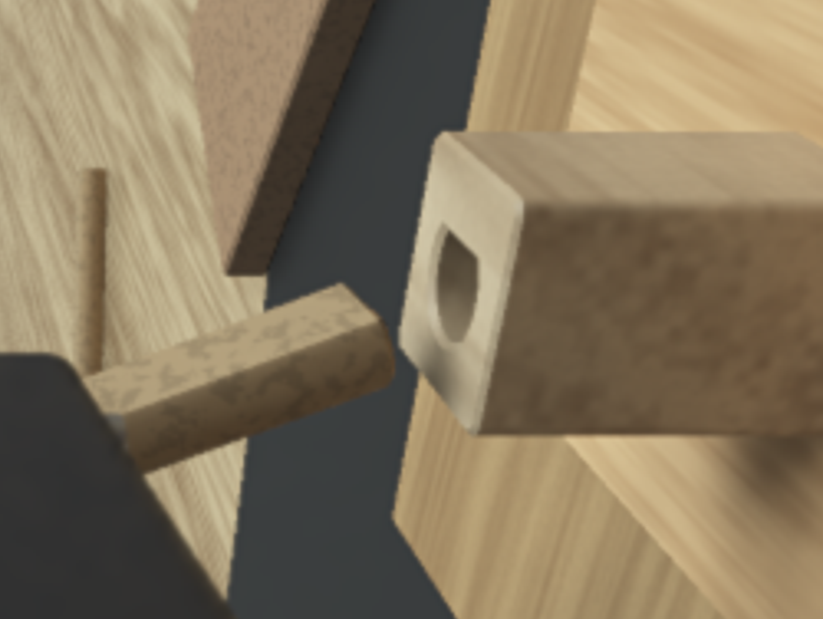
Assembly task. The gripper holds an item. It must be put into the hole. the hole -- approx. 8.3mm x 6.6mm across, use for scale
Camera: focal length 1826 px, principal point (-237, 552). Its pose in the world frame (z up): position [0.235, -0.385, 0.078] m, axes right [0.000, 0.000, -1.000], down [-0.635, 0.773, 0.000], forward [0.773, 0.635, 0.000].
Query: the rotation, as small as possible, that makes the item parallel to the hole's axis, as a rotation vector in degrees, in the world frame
[19, 9, 0]

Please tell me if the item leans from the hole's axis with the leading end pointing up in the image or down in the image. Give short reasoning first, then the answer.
Leading end at (371, 328)
10 mm back along its center line: (230, 380)
If it were straight, that would be at (223, 328)
The difference has a component of 52.0 px down in the image
At about 14.82 px/mm, that's 52.0 / 14.82 = 3.5 mm
Its tail end leans asin(3.5 / 10) = 20° that way, so its leading end points up in the image
Answer: Up

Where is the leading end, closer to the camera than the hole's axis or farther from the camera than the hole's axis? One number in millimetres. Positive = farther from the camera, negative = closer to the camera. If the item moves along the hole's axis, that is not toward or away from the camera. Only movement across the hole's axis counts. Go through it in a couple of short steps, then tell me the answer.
Leading end at (371, 328), hole at (452, 280)
Gap along the axis ≈ 4.9 mm
Pushed straight in, it lands at (443, 328)
Its miss has a component of 5.9 px farther from the camera
Scale that way ≈ 5.53 px/mm
Offset = 5.9 / 5.53 = 1.1 mm
Answer: 1.1

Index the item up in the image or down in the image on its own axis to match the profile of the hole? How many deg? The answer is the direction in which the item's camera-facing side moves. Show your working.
Across its leading end, its midline runs from (363, 288) to (379, 368)
Matched to the hole, that would run from (362, 287) to (380, 369)
So it's rolled about 1° down in the image
Answer: Up, 1°

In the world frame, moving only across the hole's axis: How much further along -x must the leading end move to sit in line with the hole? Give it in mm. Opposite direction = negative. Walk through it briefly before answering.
Move down in the image ≈ -3.2 mm, along [-0.53, 0.85, 0.00]
Move farther from the camera ≈ -1.1 mm, along [0.85, 0.53, 0.00]
x: -3.2 × -0.53 + -1.1 × 0.85 = 0.8 mm
Answer: -0.8

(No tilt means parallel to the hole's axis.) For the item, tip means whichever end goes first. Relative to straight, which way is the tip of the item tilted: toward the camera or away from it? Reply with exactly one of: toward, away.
toward

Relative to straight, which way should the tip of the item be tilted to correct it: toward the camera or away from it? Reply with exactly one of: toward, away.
away

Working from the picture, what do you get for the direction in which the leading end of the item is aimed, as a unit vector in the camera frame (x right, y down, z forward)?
[0.94, -0.34, -0.09]
